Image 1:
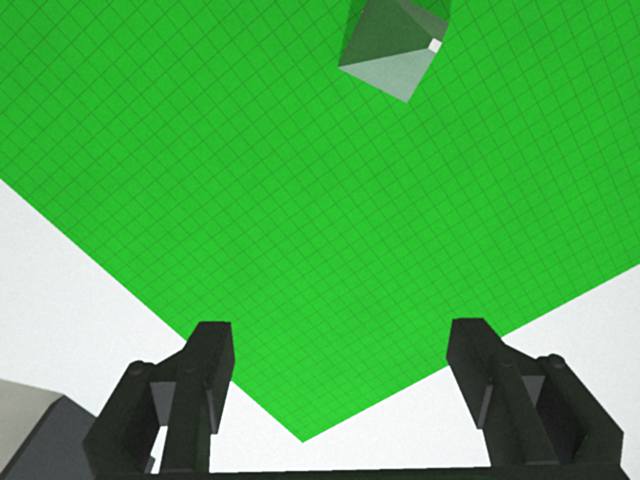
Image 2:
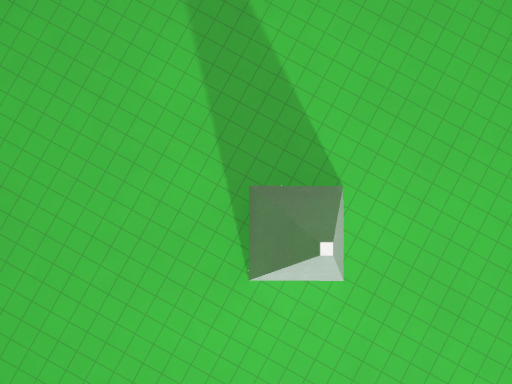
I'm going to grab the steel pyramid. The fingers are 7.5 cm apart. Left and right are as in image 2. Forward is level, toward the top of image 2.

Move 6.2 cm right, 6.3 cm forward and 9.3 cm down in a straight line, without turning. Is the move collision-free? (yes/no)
yes
